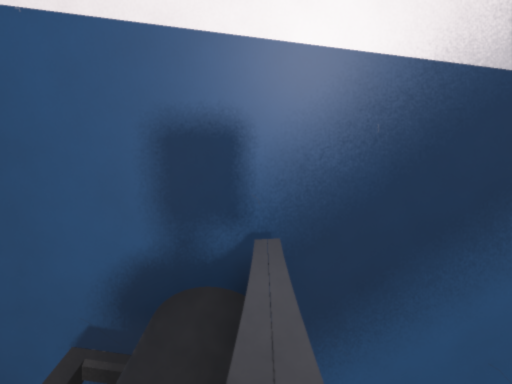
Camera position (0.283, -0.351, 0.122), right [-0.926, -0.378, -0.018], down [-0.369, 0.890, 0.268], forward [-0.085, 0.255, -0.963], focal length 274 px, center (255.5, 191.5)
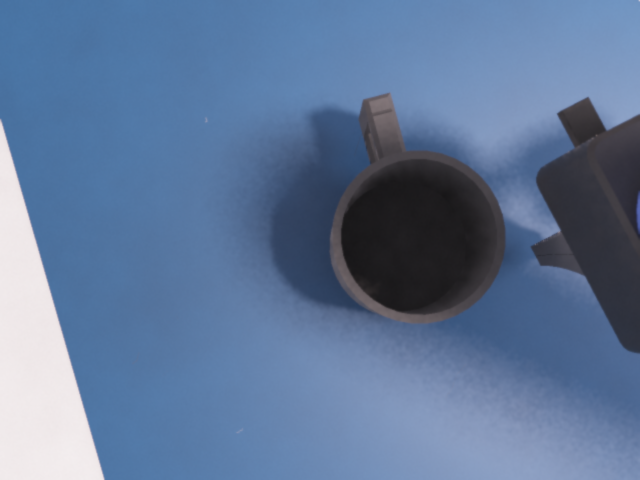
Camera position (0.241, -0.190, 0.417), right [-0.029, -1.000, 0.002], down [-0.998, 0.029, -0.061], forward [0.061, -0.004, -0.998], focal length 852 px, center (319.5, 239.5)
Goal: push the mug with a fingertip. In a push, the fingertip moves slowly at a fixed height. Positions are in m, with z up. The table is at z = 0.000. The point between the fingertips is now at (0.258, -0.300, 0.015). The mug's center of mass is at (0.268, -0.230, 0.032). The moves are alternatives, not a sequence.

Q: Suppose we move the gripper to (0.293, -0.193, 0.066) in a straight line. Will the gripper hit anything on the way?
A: Yes.

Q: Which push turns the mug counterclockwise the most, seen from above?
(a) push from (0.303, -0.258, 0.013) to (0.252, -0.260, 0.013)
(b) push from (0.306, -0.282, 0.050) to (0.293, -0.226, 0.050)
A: (b)

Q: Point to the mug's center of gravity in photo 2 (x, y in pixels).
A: (404, 229)

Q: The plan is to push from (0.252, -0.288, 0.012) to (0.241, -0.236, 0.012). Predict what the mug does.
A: It slides, and turns clockwise by about 45° (seen from above).

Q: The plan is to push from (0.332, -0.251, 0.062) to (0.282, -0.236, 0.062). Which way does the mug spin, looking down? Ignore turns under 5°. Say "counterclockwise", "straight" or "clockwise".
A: straight

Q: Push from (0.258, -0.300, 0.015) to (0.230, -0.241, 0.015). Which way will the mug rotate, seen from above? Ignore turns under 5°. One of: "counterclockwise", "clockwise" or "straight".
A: clockwise

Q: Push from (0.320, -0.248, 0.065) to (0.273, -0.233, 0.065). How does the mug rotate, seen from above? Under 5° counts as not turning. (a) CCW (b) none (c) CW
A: b

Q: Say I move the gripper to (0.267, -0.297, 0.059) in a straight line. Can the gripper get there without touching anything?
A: Yes.

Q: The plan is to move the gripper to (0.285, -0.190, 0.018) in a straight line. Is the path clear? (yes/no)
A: no
